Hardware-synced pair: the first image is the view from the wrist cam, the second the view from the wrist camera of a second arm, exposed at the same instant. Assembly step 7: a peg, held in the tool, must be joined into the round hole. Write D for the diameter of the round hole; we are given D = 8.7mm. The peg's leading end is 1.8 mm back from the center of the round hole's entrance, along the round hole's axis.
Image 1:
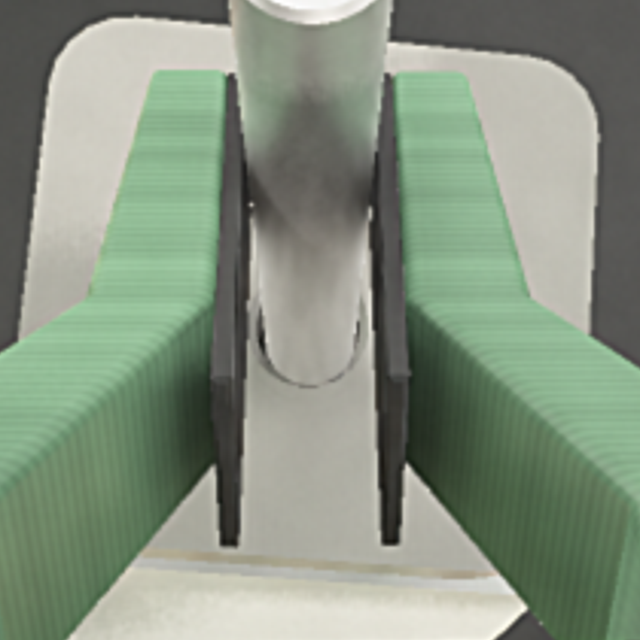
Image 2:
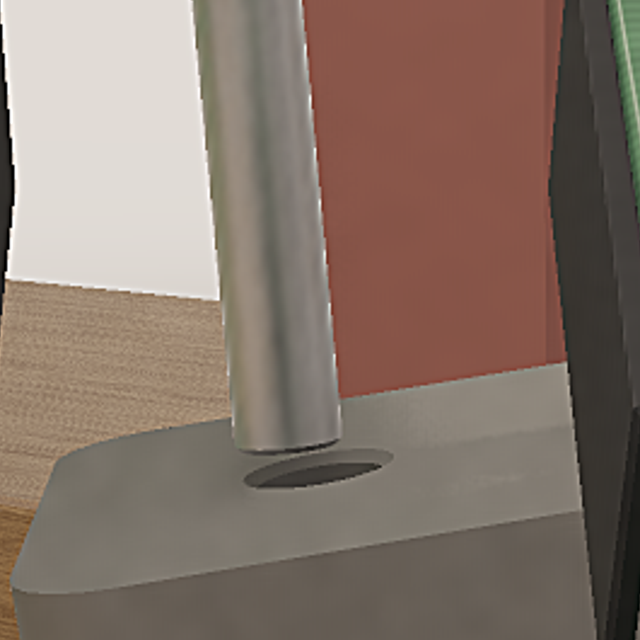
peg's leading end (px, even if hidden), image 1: (310, 343)
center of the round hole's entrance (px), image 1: (308, 326)
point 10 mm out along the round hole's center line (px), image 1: (313, 305)
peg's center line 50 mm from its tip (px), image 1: (310, 139)
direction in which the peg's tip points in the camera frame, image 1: [-0.07, 0.28, 0.96]
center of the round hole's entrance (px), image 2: (318, 468)
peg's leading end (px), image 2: (289, 446)
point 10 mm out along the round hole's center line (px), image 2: (294, 323)
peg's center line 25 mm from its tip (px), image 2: (253, 74)
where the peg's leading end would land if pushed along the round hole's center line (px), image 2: (293, 473)
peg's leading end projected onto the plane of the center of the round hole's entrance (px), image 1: (309, 346)
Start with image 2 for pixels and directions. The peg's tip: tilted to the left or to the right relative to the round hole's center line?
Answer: left
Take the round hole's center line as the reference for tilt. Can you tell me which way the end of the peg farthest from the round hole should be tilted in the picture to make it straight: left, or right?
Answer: Left
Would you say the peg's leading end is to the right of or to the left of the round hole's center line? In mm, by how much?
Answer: left, 2 mm
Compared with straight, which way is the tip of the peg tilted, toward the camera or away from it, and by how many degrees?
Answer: Toward the camera, 2°
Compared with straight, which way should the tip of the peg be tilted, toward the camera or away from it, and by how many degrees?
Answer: Away from the camera, 2°
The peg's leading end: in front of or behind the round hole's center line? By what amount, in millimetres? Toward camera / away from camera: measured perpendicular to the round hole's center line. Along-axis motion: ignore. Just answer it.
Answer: 0 mm
